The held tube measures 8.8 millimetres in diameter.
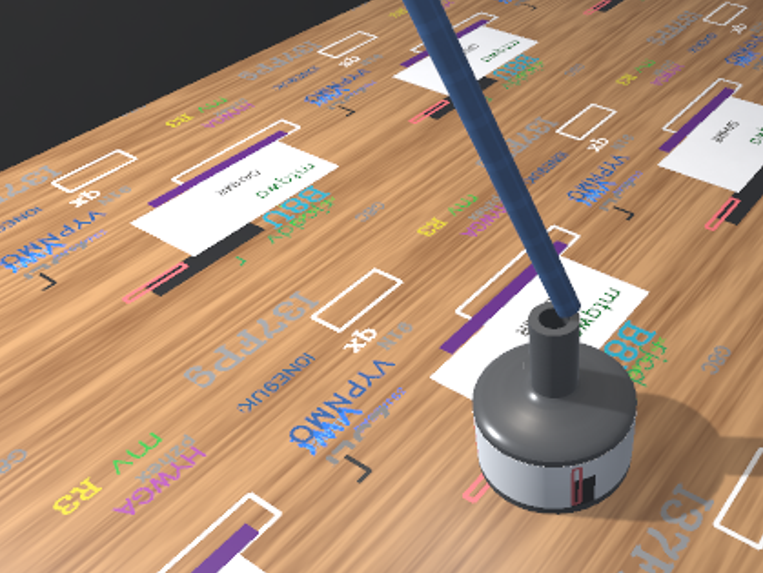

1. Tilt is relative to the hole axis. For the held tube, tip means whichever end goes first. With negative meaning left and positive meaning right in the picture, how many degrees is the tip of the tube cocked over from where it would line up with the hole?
21°

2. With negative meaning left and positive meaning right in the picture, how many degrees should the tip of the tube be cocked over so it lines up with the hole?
-21°

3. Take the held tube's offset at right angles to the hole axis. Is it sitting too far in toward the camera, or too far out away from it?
Too far out away from it

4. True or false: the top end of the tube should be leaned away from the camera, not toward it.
False

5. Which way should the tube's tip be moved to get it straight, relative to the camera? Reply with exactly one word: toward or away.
away

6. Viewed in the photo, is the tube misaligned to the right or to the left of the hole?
Right
